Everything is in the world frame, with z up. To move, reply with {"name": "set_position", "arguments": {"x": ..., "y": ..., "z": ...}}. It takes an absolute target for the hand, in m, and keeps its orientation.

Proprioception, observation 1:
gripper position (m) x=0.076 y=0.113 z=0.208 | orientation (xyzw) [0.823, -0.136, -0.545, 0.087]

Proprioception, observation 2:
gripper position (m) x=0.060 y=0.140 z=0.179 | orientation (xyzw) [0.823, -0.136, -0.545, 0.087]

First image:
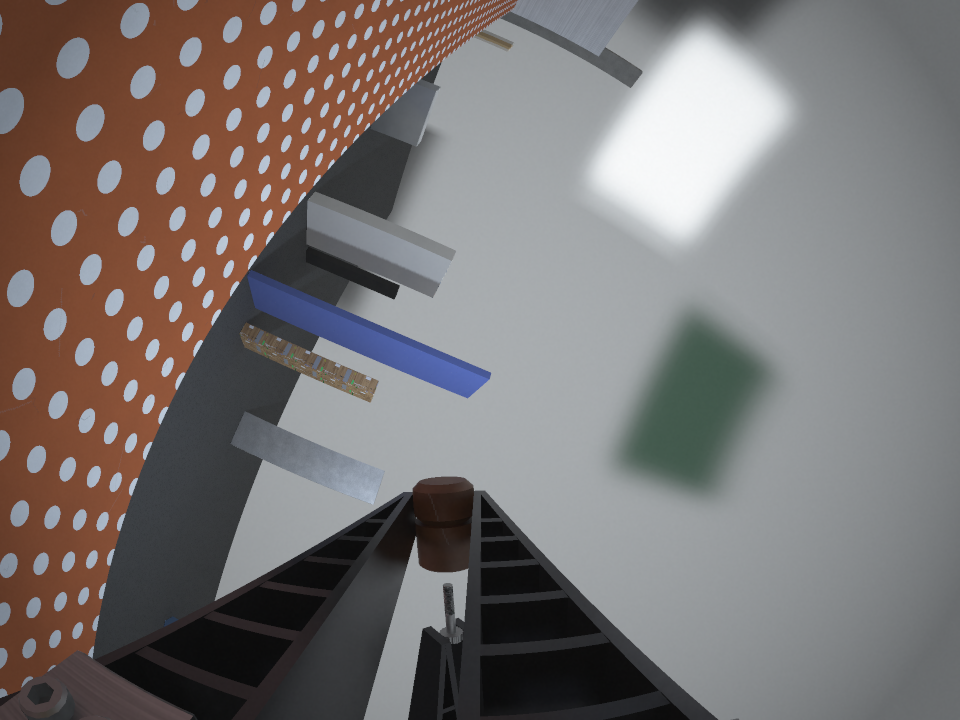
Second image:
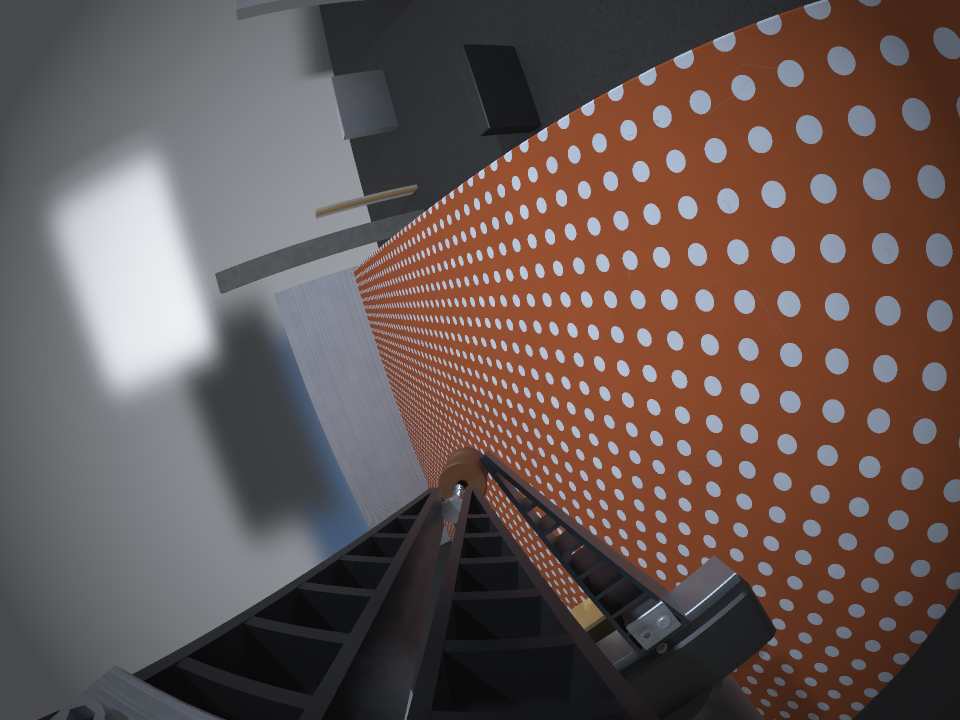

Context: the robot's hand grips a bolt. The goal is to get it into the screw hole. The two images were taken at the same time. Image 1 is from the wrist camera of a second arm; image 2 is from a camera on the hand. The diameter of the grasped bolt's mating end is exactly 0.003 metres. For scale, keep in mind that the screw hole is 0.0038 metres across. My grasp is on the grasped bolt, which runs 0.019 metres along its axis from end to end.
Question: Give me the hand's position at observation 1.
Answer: x=0.076 y=0.113 z=0.208

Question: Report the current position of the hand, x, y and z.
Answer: x=0.060 y=0.140 z=0.179
